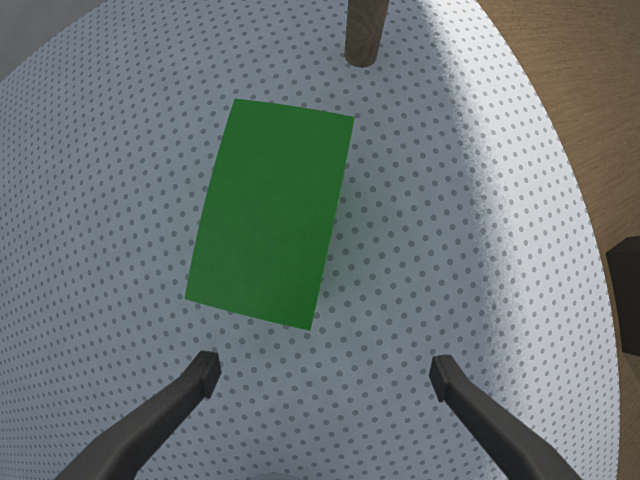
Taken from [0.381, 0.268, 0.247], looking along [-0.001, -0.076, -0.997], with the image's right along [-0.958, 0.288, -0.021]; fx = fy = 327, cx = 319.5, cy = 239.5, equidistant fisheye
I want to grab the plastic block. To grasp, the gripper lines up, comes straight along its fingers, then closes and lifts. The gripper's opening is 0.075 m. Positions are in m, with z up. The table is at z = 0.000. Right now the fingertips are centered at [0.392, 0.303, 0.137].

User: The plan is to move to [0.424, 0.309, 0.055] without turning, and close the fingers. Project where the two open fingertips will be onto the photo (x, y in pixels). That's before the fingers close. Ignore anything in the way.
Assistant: [218, 344] and [340, 350]

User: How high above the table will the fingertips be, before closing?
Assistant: 0.055 m

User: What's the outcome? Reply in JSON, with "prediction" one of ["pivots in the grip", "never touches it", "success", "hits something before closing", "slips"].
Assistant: {"prediction": "never touches it"}
